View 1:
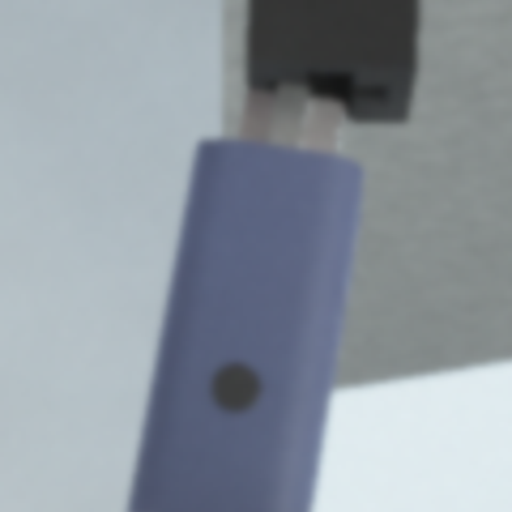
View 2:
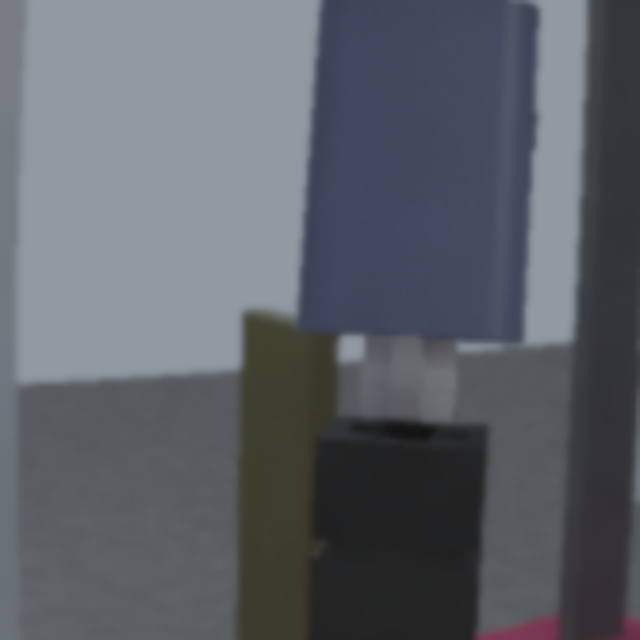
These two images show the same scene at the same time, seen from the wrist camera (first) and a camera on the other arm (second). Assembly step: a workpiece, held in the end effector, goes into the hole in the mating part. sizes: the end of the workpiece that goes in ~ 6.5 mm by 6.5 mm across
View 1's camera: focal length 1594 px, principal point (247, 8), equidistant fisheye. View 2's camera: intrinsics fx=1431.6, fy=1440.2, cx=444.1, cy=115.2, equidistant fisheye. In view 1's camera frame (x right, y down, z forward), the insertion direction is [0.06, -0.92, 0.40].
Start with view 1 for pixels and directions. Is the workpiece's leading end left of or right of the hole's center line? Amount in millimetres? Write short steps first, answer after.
Tip at (295, 101), hole at (329, 93)
Gap along the axis ≈ 0.5 mm
Pushed straight in, it lands at (296, 94)
Its miss has a component of 33.7 px left
Scale that way ≈ 15.1 px/mm
Offset = 33.7 / 15.1 = 2.2 mm
=> 2.2 mm left
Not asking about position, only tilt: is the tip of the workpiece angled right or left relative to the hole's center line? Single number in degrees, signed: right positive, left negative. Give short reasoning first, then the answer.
Tip at (295, 101)
20 mm back along its center line: (244, 396)
If it were straight, that would be at (280, 400)
The difference has a component of 36.0 px left
At about 16.01 px/mm, that's 36.0 / 16.01 = 2.2 mm
Its tail end leans asin(2.2 / 20) = 6° that way, so its tip points right
=> 6
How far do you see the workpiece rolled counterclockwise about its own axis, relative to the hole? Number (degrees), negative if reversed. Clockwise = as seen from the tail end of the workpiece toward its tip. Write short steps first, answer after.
Across its tip, its midline runs from (247, 94) to (343, 107)
Matched to the hole, that would run from (247, 93) to (343, 108)
So it's rolled about 1° counterclockwise
=> 1
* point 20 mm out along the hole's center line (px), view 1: (316, 393)
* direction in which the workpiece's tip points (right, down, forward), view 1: [0.17, -0.91, 0.39]
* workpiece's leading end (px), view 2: (406, 419)
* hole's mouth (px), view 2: (407, 431)
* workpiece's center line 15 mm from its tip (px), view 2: (419, 206)
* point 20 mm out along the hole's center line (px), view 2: (423, 138)
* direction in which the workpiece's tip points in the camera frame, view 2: [-0.06, 0.98, -0.18]
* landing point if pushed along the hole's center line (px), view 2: (406, 426)
